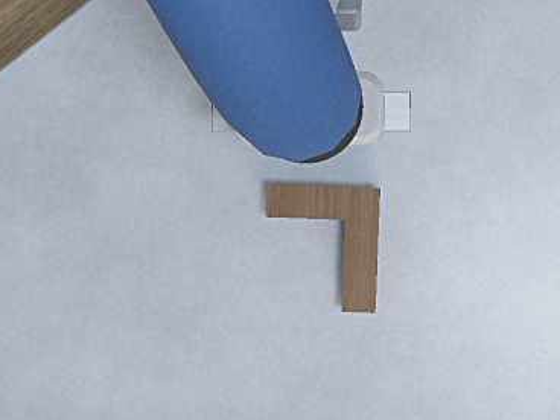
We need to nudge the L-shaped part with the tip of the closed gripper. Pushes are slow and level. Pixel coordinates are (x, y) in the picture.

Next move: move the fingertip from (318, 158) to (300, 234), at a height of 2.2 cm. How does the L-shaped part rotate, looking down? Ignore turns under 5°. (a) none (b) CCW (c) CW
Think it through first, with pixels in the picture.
In the picture, it goes mostly down.
The center of mass is at (340, 230).
The push's line passes left of the center of mass.
Pushing down, left of the center of mass, turns it counterclockwise.
Answer: b
